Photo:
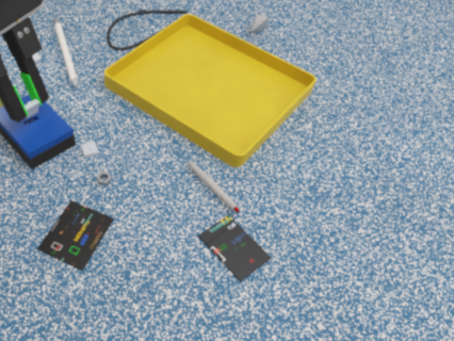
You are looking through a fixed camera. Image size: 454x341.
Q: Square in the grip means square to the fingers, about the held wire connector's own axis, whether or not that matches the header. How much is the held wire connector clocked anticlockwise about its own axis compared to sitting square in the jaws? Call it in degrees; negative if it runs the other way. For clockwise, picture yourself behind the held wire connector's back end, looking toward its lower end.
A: -5
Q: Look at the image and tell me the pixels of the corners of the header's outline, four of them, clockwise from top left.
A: (23, 122), (36, 115), (39, 118), (26, 125)
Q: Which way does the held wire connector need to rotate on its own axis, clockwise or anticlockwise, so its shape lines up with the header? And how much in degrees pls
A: clockwise, 8°
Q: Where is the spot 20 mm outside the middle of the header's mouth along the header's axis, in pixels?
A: (28, 106)
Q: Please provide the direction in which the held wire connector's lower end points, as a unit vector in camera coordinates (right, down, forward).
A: [-0.21, 0.56, 0.80]
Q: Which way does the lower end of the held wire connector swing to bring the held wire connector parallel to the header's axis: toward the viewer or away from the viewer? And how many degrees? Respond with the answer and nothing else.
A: toward, 7°
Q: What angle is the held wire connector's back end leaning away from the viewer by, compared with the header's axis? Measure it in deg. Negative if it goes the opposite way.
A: -7
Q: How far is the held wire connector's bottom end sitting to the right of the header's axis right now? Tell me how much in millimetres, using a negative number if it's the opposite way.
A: 1
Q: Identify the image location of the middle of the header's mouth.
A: (31, 120)
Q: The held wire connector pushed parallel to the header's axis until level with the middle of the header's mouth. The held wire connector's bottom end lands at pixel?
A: (32, 121)
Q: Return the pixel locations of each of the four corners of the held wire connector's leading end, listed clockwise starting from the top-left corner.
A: (23, 116), (35, 108), (38, 111), (26, 119)
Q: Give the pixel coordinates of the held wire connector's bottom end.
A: (30, 113)
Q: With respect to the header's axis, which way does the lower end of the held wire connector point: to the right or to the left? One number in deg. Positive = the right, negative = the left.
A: -8
